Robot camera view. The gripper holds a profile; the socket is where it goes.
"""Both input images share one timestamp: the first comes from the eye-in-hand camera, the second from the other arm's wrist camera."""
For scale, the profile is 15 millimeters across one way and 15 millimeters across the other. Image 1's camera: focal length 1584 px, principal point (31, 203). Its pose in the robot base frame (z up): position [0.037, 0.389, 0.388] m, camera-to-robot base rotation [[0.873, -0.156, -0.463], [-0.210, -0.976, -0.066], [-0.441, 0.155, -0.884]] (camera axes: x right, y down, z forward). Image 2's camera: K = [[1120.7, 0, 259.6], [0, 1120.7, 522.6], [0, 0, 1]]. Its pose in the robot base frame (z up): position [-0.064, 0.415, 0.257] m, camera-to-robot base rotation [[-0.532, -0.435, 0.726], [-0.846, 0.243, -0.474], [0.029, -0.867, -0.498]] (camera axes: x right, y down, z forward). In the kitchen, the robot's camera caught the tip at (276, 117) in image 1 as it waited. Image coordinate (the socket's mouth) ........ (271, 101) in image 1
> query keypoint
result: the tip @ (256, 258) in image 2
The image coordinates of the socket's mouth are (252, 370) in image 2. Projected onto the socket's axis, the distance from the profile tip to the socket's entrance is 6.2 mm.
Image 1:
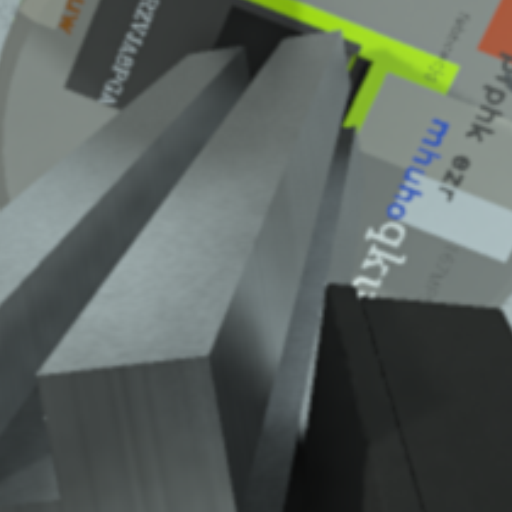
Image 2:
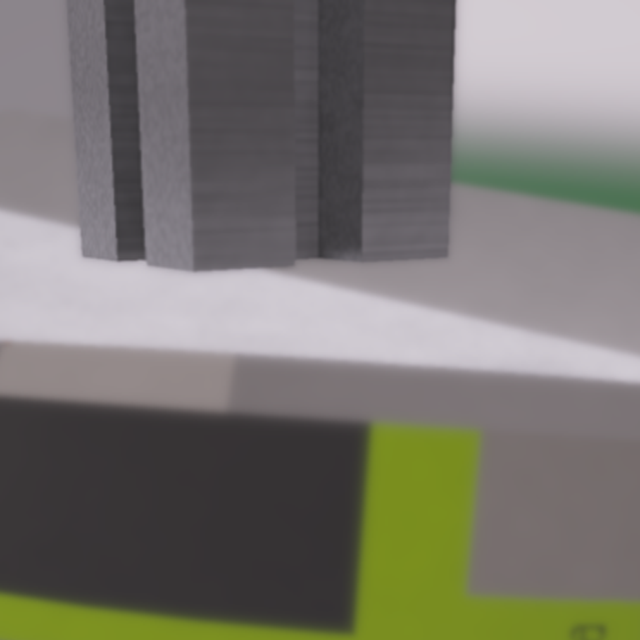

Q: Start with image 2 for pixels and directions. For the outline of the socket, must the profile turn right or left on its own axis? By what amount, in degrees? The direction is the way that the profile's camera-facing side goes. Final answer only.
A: 33.1° left
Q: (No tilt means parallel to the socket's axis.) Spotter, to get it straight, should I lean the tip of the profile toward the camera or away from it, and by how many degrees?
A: Toward the camera, 10.4°
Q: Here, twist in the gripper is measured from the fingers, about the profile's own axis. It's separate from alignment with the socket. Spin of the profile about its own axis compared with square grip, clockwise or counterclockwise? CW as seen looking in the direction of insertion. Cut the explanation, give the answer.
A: Counterclockwise
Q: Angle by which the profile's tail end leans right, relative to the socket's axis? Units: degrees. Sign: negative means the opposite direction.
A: -4.9
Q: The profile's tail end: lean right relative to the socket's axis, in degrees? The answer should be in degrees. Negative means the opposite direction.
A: -4.9
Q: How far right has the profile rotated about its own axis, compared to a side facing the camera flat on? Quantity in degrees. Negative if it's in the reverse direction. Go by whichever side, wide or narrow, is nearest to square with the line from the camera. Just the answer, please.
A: 28.8
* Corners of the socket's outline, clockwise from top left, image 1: (232, 4), (374, 61), (309, 195), (172, 140)
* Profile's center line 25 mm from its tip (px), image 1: (253, 161)
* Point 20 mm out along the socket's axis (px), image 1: (285, 162)
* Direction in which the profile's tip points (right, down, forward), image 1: [0.22, -0.20, 0.95]
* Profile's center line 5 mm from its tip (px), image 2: (255, 163)
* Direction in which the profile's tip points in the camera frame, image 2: [0.02, 0.96, 0.29]
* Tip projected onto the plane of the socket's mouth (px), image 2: (249, 370)
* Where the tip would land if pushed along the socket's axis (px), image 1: (272, 100)
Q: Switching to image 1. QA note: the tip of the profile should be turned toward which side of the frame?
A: Left
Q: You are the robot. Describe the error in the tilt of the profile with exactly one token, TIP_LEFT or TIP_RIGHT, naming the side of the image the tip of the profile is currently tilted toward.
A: TIP_RIGHT
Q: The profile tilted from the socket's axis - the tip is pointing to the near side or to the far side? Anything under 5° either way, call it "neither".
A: Far side
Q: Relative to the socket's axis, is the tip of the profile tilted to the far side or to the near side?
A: Far side
